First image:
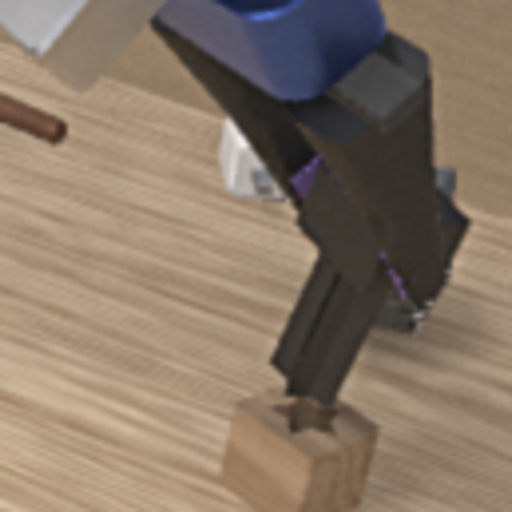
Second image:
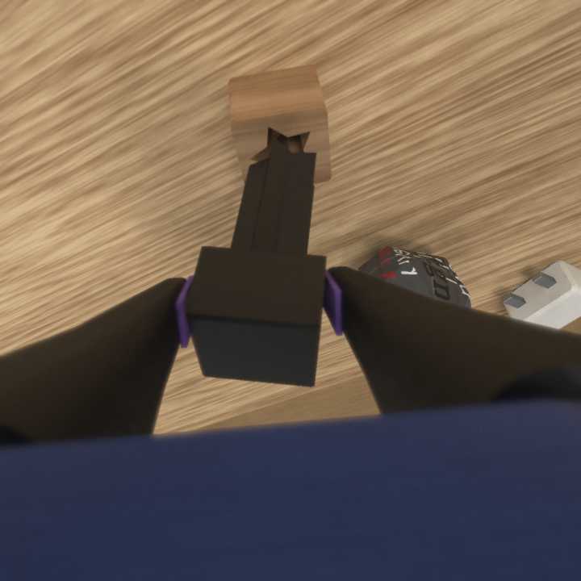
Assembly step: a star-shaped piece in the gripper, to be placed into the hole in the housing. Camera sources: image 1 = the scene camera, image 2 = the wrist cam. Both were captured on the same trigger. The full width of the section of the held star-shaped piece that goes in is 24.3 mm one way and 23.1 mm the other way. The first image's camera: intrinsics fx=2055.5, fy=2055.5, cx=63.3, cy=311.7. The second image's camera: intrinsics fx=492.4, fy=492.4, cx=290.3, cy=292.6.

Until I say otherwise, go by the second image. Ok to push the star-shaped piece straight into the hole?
No. Swing the star-shaped piece's rear end 12 degrees right, pivoting on its tip. Roll it 7 degrees counterclockwise, as seen from its rear end. Move the star-shaped piece 5 mm to the far side. Then guide it straight in.
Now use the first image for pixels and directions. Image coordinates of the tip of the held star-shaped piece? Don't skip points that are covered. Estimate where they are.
(306,381)
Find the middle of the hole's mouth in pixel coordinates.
(307,415)
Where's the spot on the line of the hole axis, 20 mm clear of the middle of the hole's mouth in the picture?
(320,361)
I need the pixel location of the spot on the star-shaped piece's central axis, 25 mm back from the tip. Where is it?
(335,320)
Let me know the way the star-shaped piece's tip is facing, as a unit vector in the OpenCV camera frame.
[-0.27, 0.74, 0.61]
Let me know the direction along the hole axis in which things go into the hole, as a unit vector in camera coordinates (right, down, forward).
[-0.13, 0.85, 0.50]
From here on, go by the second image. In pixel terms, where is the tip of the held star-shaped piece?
(285,168)
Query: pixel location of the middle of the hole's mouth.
(284,153)
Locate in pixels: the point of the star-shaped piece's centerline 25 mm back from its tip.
(277,219)
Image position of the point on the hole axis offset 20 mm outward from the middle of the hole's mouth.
(289,189)
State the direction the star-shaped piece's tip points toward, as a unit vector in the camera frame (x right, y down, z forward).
[0.10, -0.81, 0.58]
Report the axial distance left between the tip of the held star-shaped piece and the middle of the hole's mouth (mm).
14 mm
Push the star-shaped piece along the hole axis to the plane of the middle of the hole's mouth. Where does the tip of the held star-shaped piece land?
(282,143)
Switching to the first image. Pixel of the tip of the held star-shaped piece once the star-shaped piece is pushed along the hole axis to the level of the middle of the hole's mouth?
(297,420)
